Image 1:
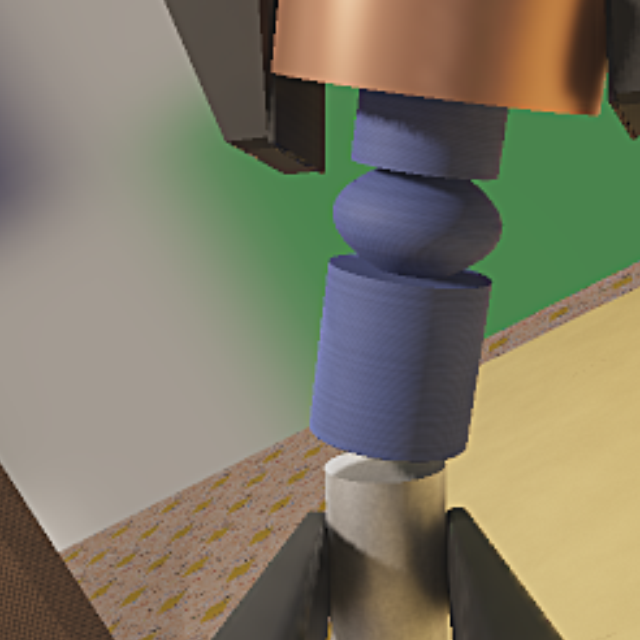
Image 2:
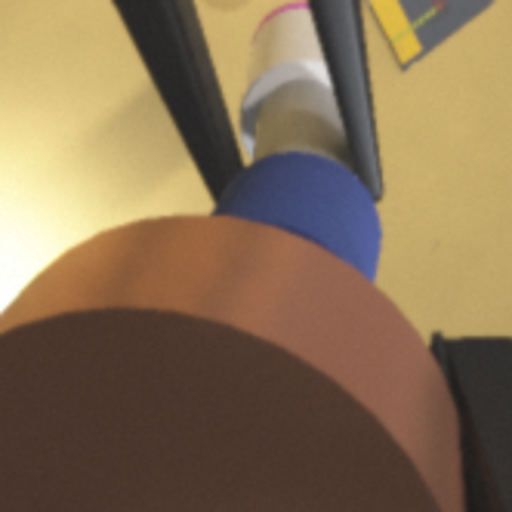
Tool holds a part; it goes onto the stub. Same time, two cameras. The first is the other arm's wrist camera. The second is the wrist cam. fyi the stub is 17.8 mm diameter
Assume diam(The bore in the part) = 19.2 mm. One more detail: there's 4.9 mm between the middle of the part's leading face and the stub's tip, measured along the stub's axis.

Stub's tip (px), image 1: [385, 464]
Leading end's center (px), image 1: [388, 436]
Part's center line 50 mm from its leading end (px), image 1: [436, 82]
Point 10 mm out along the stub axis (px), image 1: [382, 398]
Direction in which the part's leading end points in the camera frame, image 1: [-0.13, 0.96, 0.26]
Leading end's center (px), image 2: [298, 231]
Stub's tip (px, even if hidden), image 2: [306, 228]
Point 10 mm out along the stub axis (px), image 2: [306, 258]
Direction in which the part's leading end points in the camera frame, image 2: [0.15, -0.18, 0.97]
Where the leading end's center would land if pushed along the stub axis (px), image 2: [298, 217]
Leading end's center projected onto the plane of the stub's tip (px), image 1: [389, 468]
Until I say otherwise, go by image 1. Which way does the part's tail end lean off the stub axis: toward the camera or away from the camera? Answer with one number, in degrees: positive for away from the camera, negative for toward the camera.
-2.3
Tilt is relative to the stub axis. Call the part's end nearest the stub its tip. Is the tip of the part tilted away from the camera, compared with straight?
Yes
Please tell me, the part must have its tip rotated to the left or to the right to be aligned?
To the right.
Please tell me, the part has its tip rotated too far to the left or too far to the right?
Too far to the left.
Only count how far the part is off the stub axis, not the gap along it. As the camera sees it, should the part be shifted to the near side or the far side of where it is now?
the far side
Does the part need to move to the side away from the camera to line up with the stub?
Yes
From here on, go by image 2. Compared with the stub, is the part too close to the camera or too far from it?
Too close
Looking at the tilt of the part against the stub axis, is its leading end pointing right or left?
Right
